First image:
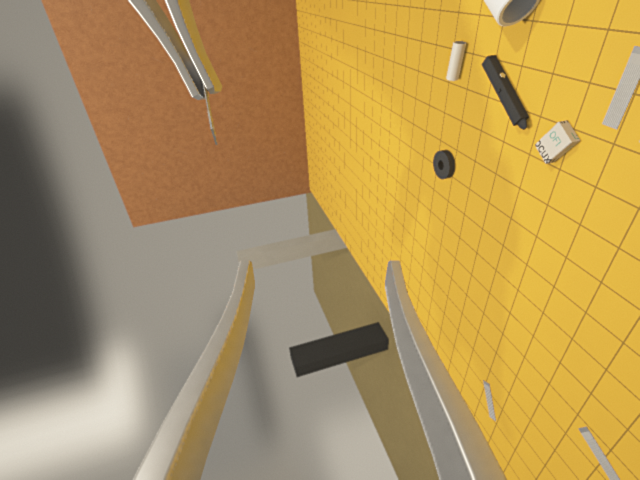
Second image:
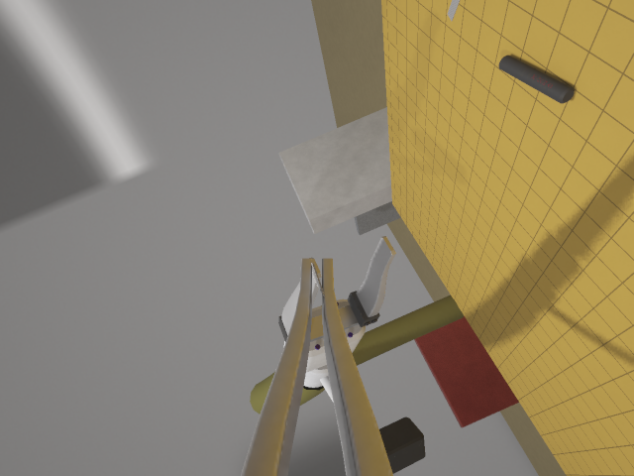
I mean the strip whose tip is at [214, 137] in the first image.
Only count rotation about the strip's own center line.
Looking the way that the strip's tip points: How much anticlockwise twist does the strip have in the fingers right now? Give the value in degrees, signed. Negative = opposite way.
+20
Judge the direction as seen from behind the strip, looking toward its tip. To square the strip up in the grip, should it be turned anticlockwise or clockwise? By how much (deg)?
Clockwise, 20°
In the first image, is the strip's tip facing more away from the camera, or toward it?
Toward
